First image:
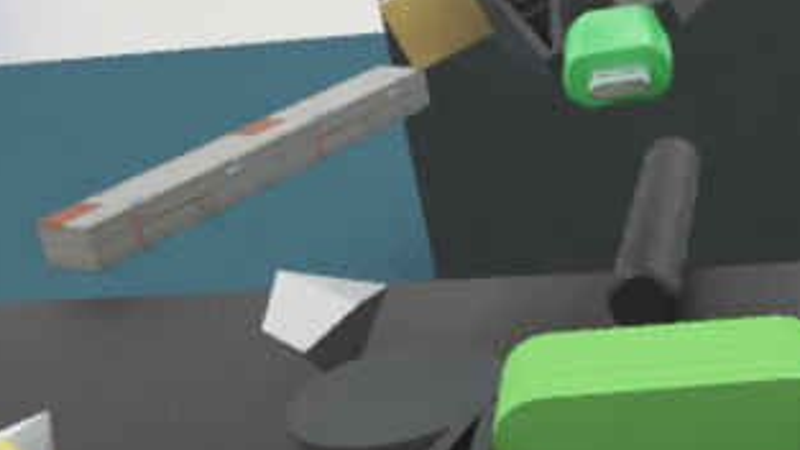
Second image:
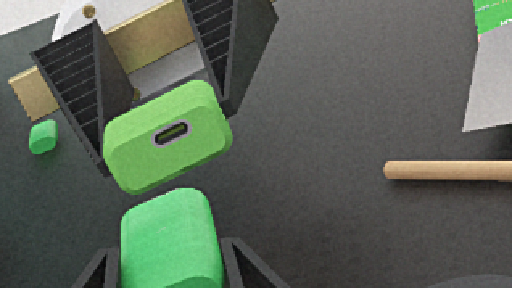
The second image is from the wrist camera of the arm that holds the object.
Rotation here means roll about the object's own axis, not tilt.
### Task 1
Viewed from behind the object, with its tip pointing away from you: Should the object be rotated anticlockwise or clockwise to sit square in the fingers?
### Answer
Clockwise
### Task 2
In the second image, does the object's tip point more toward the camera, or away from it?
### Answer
Away
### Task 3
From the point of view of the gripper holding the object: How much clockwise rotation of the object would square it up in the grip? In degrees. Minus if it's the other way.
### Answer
18.4
